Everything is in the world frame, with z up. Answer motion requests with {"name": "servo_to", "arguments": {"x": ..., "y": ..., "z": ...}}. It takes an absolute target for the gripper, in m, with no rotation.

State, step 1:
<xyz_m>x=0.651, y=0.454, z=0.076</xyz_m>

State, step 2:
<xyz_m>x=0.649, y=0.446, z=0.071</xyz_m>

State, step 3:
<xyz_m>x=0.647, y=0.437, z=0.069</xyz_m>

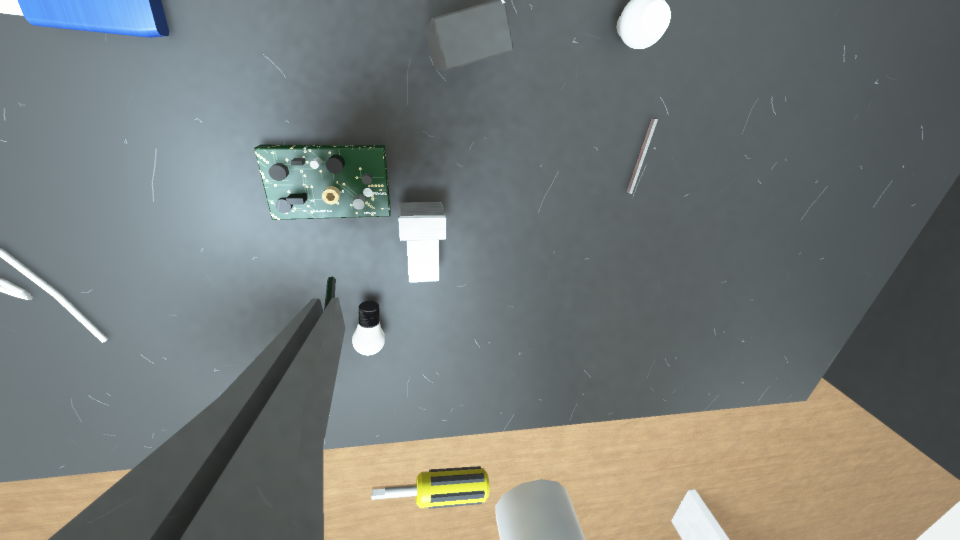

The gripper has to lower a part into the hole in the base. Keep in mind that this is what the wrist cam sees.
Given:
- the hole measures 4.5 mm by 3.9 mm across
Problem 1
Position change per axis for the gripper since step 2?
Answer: x=-0.002, y=-0.009, z=-0.002
